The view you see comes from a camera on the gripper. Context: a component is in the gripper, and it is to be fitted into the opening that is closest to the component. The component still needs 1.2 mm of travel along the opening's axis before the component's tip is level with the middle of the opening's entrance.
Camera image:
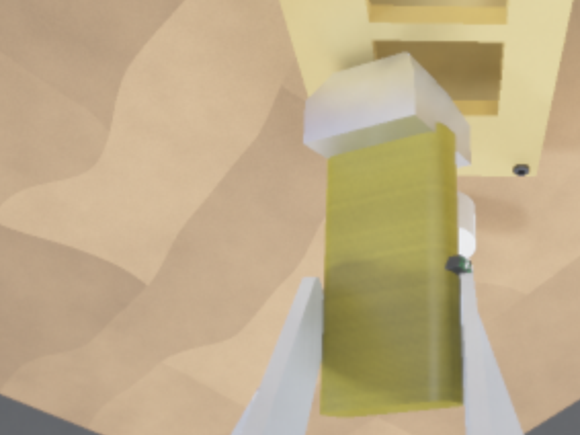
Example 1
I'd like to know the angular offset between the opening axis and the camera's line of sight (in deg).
54°
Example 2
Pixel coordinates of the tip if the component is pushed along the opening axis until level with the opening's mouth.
(390, 79)
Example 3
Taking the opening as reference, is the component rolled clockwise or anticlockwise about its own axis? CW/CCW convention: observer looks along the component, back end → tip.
Anticlockwise
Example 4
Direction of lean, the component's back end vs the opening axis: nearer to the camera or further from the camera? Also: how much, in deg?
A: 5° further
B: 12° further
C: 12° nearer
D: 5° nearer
A
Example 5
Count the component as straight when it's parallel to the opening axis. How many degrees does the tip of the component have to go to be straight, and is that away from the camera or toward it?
5°, away from the camera
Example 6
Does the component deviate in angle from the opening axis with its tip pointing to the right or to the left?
Left
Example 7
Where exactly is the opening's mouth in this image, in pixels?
(439, 81)
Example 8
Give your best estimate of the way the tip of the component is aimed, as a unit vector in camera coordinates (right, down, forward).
[-0.04, -0.94, 0.33]
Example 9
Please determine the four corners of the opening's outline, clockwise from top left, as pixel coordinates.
(371, 40), (505, 41), (498, 116), (382, 115)
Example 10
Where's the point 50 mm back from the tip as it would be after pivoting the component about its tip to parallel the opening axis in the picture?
(383, 255)
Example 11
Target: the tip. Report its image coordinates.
(390, 83)
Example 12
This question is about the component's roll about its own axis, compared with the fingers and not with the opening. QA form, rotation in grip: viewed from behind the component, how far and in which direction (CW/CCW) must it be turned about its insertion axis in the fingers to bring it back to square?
26° CW
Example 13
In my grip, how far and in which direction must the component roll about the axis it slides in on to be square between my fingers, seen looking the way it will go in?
26° clockwise
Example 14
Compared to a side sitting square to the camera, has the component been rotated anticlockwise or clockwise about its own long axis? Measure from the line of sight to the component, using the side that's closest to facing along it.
Anticlockwise
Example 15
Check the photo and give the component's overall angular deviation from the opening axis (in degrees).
5°
